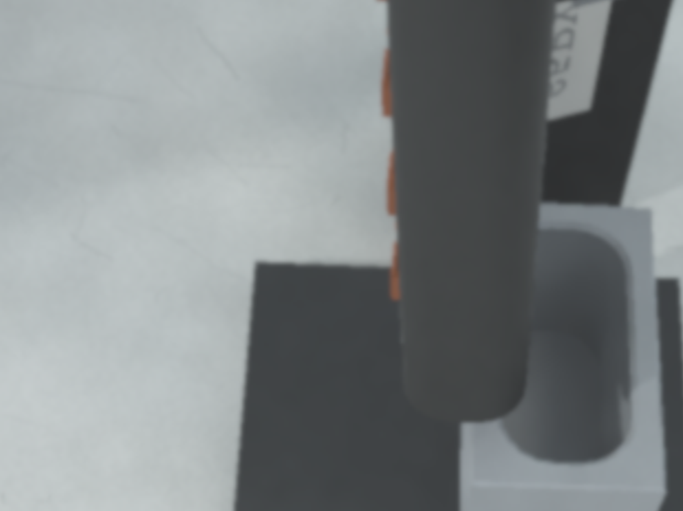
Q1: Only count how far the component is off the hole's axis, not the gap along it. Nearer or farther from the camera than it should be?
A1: nearer

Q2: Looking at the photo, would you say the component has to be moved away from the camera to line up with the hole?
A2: Yes

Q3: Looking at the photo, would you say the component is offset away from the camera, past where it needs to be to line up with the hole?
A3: No

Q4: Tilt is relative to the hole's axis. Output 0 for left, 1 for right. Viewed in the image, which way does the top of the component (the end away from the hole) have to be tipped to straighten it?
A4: 1

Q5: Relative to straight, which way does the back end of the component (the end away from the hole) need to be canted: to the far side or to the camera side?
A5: Camera side

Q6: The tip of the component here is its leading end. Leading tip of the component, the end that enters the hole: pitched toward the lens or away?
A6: Toward the lens

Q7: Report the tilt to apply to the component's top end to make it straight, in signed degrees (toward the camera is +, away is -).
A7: +8°

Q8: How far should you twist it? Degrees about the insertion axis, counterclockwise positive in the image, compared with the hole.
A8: +2

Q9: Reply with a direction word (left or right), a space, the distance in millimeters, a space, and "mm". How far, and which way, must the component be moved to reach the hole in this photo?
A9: right 11.6 mm
